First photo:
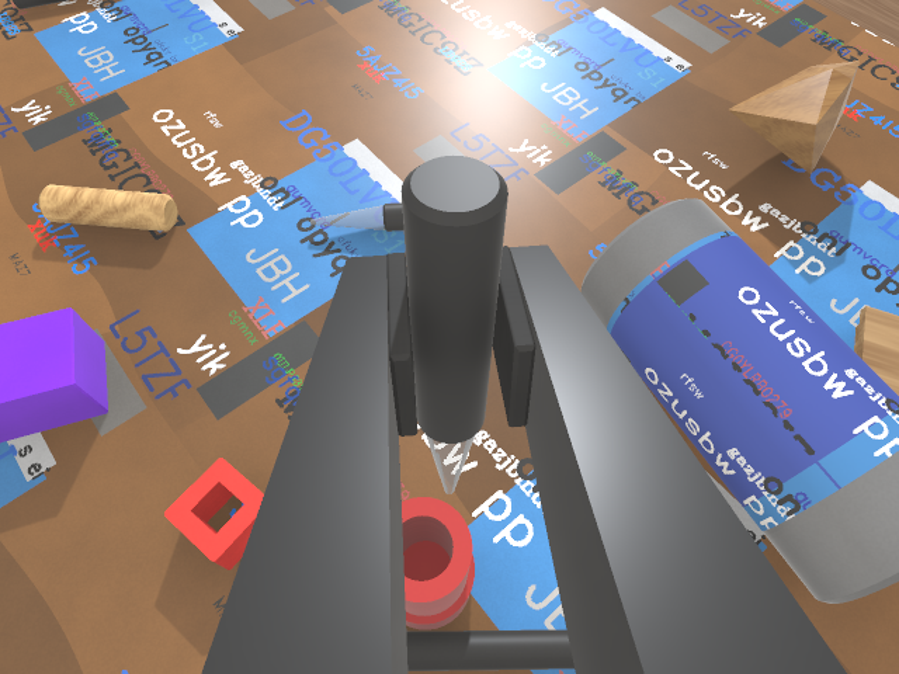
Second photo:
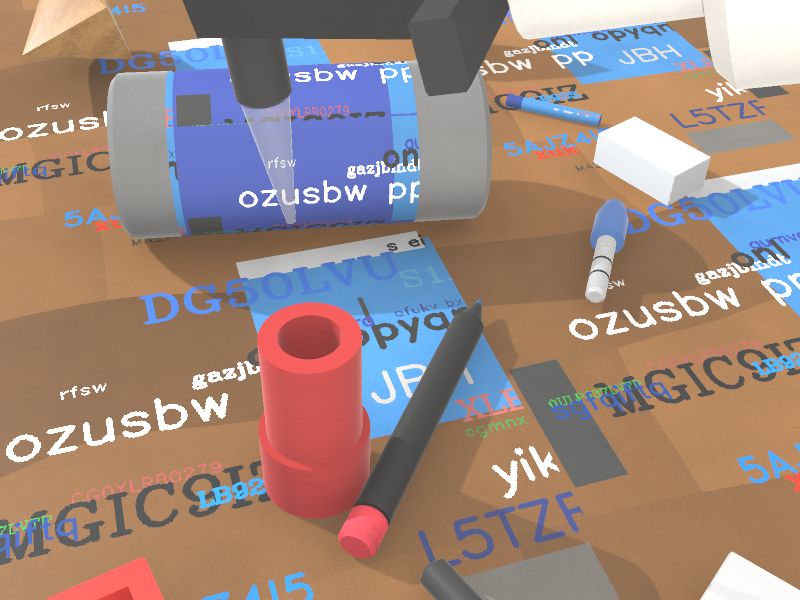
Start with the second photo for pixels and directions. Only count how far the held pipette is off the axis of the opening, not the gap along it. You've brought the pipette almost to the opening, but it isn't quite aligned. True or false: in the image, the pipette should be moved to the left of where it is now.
False

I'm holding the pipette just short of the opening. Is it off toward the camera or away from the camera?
It's off away from the camera.

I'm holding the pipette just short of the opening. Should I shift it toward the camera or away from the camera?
I should shift it toward the camera.

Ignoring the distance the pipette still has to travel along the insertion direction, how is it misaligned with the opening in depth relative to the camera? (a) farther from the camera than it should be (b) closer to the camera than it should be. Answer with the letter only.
a

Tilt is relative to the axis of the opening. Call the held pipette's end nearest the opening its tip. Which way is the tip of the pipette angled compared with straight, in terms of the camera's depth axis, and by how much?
Toward the camera, 4°

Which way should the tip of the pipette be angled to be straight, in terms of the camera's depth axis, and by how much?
Away from the camera, 4°

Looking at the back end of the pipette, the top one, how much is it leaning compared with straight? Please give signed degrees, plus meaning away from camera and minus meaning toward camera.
+4°

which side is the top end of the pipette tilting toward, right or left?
left

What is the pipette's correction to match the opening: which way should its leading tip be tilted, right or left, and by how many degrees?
Left, 7 degrees

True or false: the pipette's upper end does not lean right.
true
